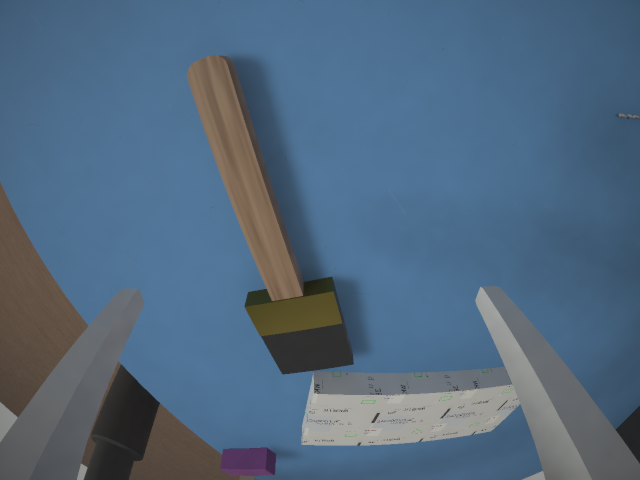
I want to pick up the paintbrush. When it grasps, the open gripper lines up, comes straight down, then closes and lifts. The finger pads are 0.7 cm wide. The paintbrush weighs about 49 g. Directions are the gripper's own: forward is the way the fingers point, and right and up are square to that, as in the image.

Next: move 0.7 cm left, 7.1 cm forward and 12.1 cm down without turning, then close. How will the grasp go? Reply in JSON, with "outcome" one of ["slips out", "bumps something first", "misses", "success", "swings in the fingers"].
{"outcome": "success"}

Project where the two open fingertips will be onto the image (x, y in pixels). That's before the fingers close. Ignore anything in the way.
(231, 355) and (377, 355)

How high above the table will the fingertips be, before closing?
0.5 cm

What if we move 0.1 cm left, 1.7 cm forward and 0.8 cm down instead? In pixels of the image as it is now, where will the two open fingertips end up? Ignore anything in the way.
(164, 282) and (450, 281)

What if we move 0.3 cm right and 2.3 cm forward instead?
(174, 254) and (460, 252)

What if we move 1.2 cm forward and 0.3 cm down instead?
(158, 278) and (461, 276)

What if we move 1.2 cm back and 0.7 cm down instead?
(134, 338) and (485, 337)

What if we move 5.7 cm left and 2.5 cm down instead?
(58, 330) and (295, 354)
